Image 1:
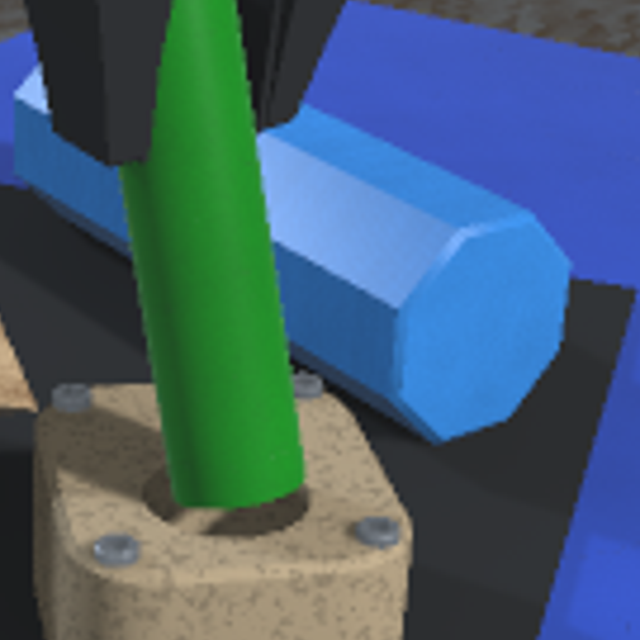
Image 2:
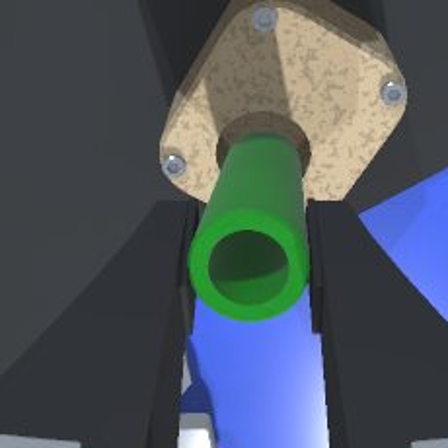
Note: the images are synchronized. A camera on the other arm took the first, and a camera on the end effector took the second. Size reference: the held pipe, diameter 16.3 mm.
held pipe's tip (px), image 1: (239, 485)
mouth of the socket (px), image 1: (227, 494)
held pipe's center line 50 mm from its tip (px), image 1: (174, 75)
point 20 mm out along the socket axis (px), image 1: (236, 346)
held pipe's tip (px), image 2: (262, 168)
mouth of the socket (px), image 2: (263, 154)
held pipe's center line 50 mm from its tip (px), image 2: (252, 243)
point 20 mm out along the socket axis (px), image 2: (262, 203)
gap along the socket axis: 2.3 mm
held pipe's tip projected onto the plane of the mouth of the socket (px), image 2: (262, 163)
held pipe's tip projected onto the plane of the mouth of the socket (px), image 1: (238, 502)
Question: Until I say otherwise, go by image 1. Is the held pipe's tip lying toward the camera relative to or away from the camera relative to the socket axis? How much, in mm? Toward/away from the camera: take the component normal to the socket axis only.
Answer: toward, 1.6 mm
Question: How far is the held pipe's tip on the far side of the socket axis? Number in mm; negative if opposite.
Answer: -1.6
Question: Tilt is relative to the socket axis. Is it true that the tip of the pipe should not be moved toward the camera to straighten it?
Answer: Yes
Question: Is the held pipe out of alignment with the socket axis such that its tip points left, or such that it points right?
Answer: right
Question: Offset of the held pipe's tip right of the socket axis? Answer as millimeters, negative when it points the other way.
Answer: 1.4
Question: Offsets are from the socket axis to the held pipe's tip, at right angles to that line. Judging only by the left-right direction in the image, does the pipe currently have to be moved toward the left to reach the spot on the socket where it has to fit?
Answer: Yes
